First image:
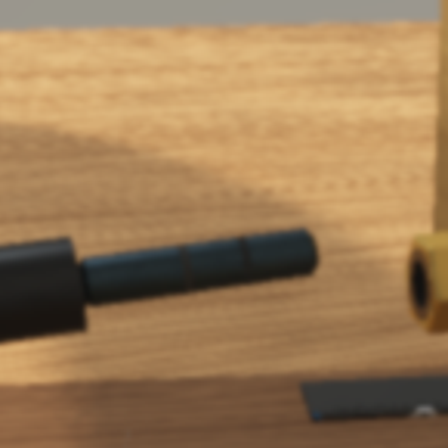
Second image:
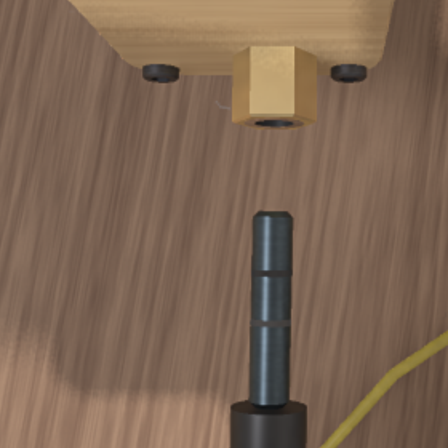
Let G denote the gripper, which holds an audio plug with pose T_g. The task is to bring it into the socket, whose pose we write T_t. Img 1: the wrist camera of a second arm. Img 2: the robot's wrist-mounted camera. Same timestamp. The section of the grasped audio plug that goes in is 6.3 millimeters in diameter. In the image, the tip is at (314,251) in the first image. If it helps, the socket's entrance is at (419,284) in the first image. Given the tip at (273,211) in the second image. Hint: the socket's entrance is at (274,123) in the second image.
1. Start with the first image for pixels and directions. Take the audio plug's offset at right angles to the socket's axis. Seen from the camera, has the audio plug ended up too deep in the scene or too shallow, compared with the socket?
Too shallow
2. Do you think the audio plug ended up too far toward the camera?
Yes
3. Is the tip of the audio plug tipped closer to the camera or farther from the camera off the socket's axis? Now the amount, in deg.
closer, 2°
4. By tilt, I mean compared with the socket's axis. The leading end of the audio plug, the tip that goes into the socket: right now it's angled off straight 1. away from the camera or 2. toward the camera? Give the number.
2
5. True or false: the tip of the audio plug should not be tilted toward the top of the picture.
True
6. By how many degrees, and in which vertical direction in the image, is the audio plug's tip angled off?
4° up
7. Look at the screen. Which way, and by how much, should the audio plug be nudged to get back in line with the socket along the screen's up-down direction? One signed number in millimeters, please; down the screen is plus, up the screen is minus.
+5.3 mm
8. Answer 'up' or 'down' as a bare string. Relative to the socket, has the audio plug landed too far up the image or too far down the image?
up
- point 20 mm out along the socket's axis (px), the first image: (275,295)
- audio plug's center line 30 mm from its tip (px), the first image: (79,283)
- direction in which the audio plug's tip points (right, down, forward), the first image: [0.94, -0.18, 0.30]
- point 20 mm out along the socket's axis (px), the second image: (273,246)
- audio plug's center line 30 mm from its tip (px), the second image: (268,406)
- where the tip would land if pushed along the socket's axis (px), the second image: (273,116)
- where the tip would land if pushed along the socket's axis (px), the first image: (421,244)
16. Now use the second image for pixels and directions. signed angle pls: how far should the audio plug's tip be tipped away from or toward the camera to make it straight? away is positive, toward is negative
+5°
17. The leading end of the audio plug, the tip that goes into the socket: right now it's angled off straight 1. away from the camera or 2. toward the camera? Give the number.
2
